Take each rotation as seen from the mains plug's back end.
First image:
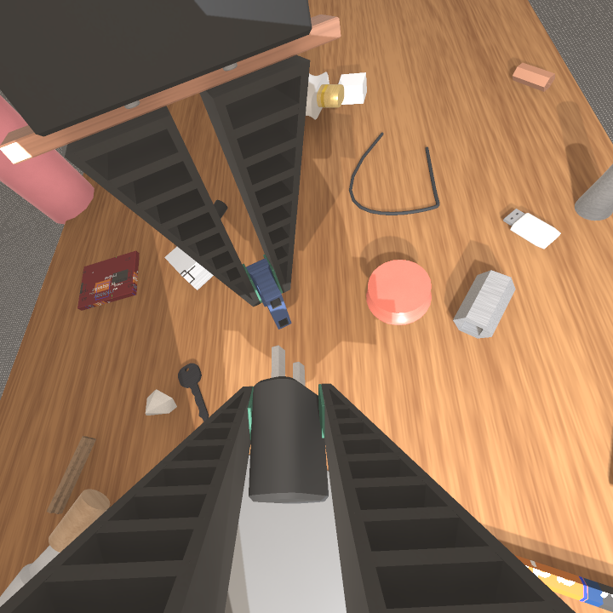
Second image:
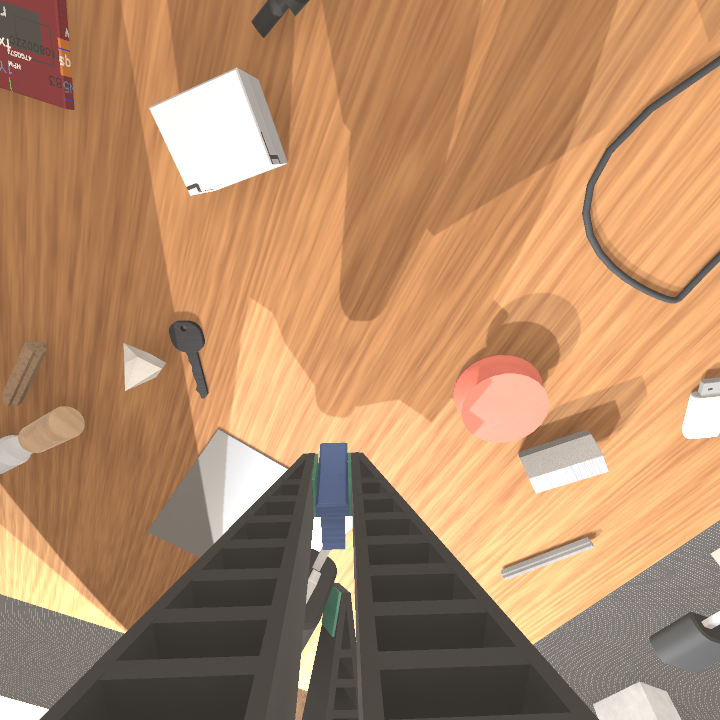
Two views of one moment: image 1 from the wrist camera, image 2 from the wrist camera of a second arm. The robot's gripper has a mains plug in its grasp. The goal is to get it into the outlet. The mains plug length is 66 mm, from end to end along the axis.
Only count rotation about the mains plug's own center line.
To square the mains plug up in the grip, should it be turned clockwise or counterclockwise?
clockwise
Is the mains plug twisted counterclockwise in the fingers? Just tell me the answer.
yes
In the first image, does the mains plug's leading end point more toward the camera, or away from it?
away
